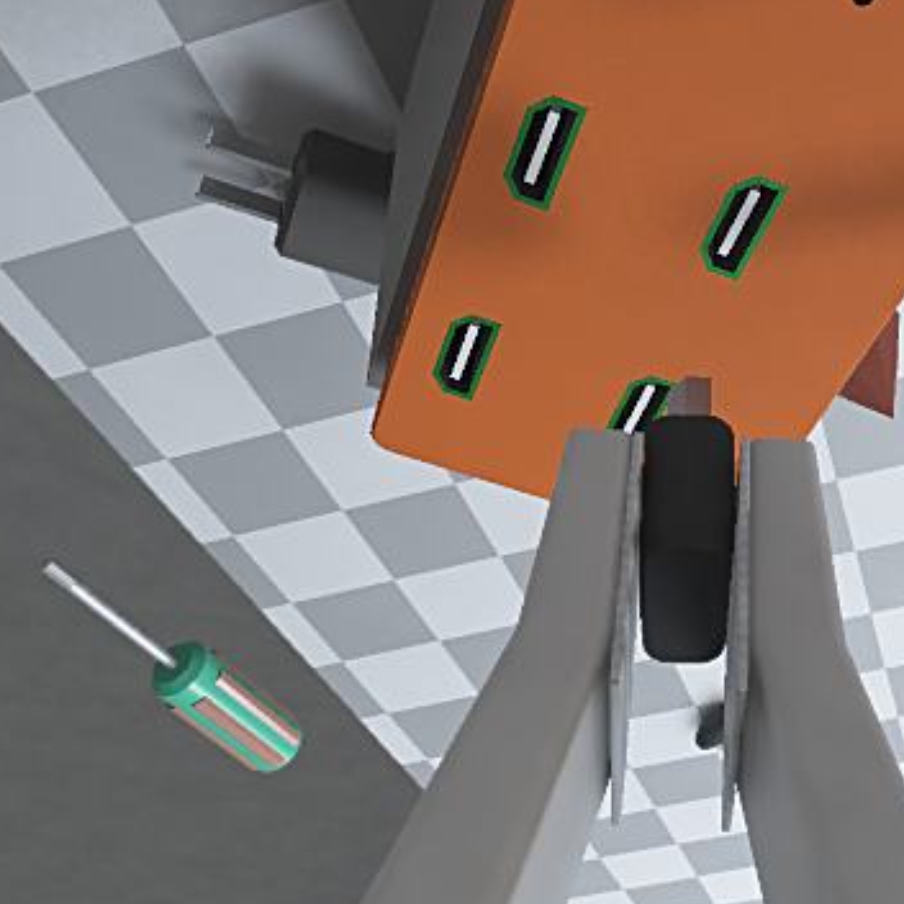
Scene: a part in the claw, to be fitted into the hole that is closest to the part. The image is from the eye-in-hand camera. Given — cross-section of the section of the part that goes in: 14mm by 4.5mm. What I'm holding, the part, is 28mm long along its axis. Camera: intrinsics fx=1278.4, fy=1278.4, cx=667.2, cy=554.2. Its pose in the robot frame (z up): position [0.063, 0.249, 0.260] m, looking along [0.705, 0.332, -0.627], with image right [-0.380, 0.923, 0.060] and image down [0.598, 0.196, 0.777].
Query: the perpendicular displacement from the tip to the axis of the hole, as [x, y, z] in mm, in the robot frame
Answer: [2.9, 7.4, 0.8]

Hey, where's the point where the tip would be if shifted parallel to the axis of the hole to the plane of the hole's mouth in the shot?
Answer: [697, 191]

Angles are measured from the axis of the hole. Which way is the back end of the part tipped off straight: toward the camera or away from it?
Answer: The back end is tipped toward the camera.

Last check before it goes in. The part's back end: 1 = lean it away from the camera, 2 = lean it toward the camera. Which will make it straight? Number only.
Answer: 1

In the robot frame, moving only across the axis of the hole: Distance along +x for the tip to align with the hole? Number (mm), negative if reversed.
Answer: 2.9

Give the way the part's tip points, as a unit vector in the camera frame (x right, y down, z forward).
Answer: [0.02, -0.72, 0.70]

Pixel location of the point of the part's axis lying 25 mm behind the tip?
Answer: [685, 589]

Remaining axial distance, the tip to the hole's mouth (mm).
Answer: 46.3 mm

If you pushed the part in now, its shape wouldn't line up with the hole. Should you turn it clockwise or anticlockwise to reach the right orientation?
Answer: Turn it clockwise.

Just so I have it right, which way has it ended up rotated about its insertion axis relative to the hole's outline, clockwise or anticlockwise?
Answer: Anticlockwise

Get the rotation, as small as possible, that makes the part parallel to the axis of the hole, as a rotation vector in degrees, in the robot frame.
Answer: [0, 3, 0]

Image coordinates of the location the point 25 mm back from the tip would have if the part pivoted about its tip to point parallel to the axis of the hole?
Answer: [680, 598]

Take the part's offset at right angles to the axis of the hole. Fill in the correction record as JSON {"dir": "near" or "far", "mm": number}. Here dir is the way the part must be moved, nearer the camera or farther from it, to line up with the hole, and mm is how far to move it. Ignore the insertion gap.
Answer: {"dir": "far", "mm": 5.5}

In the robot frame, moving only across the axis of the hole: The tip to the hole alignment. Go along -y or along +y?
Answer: +y

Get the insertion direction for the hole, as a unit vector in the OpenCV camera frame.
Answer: [0.04, -0.75, 0.66]

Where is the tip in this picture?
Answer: [687, 425]

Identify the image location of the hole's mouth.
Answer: [738, 227]

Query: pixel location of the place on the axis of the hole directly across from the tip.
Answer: [737, 461]
